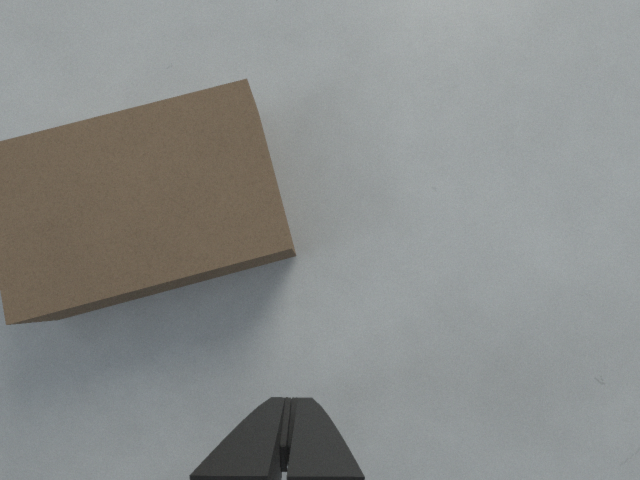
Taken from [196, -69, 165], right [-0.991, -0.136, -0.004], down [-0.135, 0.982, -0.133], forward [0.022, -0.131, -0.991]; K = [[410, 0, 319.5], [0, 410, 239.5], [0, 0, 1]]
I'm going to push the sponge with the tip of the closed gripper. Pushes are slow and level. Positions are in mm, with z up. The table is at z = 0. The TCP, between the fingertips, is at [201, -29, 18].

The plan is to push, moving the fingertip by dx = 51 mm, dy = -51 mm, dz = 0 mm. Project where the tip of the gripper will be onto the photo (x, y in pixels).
[174, 244]

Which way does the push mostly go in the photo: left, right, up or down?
up

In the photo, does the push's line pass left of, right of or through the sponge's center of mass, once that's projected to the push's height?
Through it

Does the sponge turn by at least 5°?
No
